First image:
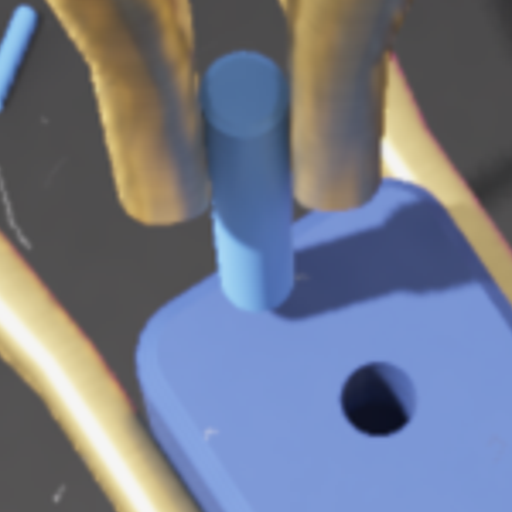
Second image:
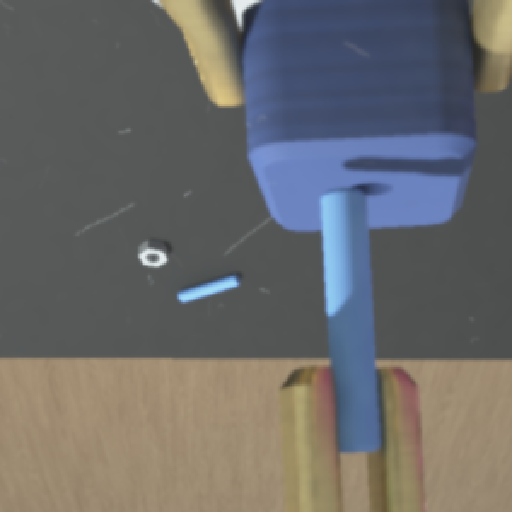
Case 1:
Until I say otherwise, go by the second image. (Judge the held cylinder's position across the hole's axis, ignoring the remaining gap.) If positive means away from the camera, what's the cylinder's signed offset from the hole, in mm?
-10.2 mm
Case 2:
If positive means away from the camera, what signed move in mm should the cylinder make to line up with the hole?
+10.2 mm
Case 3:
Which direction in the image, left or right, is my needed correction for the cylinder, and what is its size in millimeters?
Right, 2.9 mm
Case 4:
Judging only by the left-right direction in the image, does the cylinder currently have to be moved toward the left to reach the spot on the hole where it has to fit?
No
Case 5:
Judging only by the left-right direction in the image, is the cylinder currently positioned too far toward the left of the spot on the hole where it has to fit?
Yes
